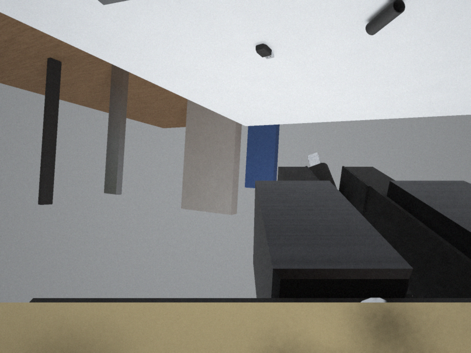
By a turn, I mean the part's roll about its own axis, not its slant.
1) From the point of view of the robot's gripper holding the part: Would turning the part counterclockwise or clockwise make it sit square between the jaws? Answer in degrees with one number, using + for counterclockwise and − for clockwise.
-28
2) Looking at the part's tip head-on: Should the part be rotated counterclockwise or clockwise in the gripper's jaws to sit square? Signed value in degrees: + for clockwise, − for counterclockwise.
-28
